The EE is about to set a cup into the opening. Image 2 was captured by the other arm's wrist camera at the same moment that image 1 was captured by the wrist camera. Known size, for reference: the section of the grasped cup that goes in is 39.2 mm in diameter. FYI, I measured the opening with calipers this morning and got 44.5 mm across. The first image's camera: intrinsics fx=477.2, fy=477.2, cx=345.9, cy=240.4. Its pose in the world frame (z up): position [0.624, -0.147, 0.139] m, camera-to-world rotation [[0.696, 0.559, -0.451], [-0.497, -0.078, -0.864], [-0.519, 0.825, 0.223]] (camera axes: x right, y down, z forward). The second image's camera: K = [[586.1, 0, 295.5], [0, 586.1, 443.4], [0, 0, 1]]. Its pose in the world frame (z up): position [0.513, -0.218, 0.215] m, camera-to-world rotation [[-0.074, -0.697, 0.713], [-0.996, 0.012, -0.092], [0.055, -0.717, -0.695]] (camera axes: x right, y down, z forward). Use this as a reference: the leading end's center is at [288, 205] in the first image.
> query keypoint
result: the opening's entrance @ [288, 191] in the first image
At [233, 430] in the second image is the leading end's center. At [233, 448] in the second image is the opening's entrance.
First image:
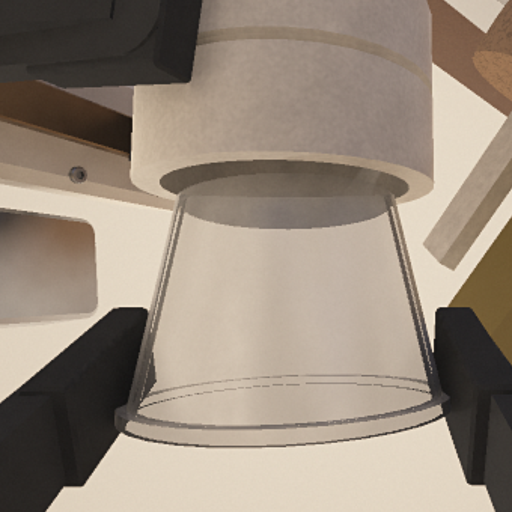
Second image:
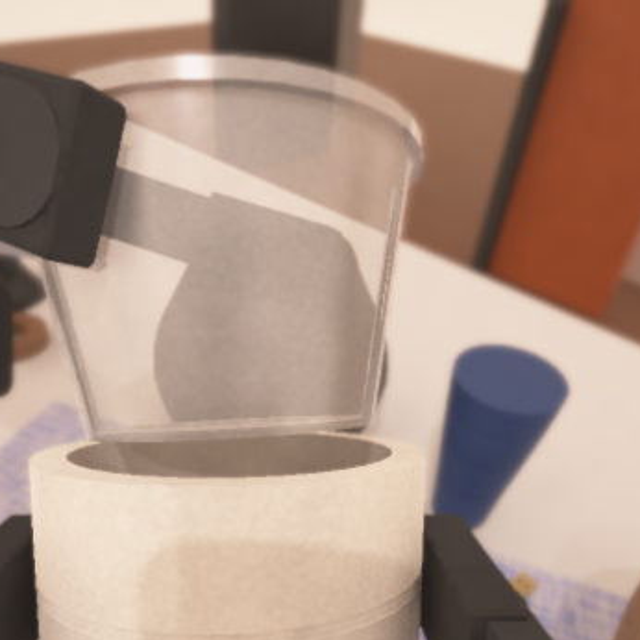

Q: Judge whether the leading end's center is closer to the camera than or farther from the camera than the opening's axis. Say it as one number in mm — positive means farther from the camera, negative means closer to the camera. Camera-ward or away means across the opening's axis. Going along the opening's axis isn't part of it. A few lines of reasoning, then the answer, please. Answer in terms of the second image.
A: The second image: leading end at [233, 430], opening at [233, 448]
The first image: leading end at [288, 205], opening at [288, 191]
Let g be the gap along the axis, d the offset away from the second image's camera, and s the offset to the right in the second image
s ≈ 0.1 mm
In the second image it looks 2.6 mm out along the axis: 0.99 g + 0.14 d = 2.6
In the first image it looks 0.1 mm across the axis (right is positive): 0.79 d + 0.61 s = 0.1
Solving: g = 2.6 mm, d = 0.0 mm
Answer: 0.0

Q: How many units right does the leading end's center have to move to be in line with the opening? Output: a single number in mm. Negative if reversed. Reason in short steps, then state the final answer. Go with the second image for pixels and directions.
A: Leading end at [233, 430], opening at [233, 448]
Gap along the axis ≈ 2.7 mm
Pushed straight in, it lands at [234, 448]
Its miss has a component of 0.4 px right
Scale that way ≈ 7.09 px/mm
Offset = 0.4 / 7.09 = 0.1 mm
Answer: -0.1

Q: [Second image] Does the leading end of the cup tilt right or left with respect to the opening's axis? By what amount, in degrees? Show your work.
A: Leading end at [233, 430]
30 mm back along its center line: [220, 212]
If it were straight, that would be at [230, 208]
The difference has a component of 10.0 px left
At about 7.4 px/mm, that's 10.0 / 7.4 = 1.4 mm
Its tail end leans asin(1.4 / 30) = 3° that way, so its leading end points right
Answer: right, 3 deg

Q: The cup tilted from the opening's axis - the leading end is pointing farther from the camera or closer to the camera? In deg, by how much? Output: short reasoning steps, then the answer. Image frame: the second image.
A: If it were straight, the cup would be seen about 84° from end-on
It's seen about 87° from end-on
Its tail end leans 87 - 84 = 3° farther from the camera, so its leading end points closer to the camera
Answer: closer, 3 deg
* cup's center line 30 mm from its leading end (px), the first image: [290, 373]
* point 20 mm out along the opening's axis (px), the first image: [287, 300]
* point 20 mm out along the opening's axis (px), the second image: [231, 304]
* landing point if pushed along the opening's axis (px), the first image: [288, 191]
